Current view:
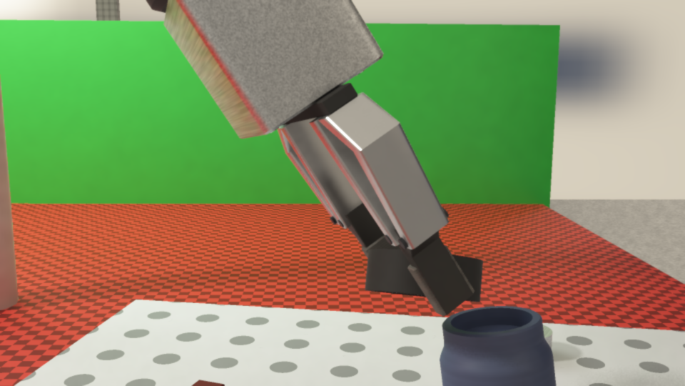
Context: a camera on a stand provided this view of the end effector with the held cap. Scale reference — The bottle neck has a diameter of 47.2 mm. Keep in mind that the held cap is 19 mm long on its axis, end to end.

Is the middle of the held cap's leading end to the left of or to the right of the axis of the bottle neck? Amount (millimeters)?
30.9 mm left
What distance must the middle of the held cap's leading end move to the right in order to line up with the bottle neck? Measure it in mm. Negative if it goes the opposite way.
+30.9
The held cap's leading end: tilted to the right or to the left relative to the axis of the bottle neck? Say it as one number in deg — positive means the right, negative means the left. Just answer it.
-11
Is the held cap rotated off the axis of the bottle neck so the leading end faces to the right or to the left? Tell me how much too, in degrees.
11° left
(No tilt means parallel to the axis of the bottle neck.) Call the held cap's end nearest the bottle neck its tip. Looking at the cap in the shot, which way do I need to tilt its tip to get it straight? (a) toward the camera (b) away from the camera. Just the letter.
b
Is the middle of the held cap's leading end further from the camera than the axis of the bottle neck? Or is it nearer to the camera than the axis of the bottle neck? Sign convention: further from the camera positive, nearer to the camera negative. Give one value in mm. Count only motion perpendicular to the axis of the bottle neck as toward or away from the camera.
-15.2
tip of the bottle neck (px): x=491, y=319
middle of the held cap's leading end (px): x=421, y=296
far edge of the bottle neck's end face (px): x=487, y=306
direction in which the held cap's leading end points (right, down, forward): [-0.10, 0.98, -0.15]
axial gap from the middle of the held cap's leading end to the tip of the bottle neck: 18.4 mm
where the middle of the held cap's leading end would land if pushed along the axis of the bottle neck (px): x=426, y=334
